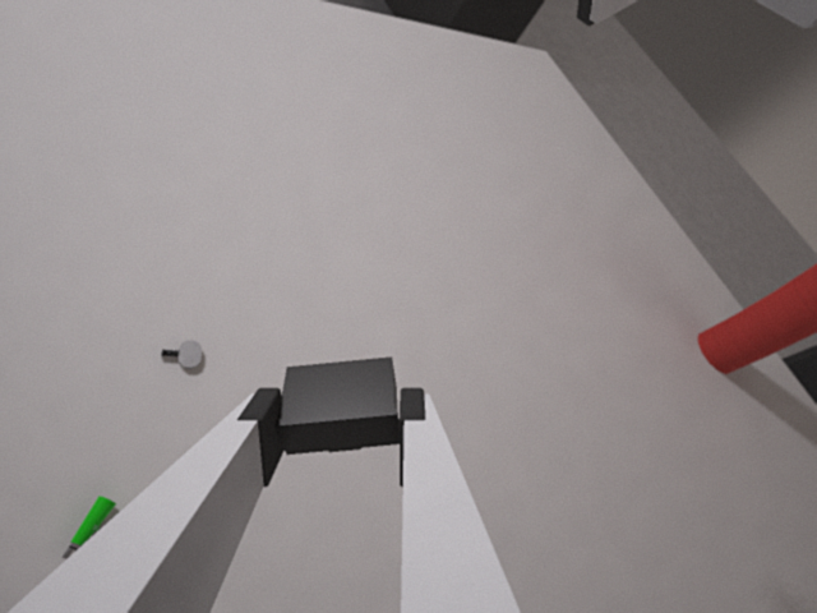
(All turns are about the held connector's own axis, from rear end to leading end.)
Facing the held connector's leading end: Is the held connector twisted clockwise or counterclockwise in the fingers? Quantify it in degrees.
clockwise, 5 degrees
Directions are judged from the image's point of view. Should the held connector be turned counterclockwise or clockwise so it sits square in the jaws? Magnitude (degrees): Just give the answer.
clockwise, 5 degrees
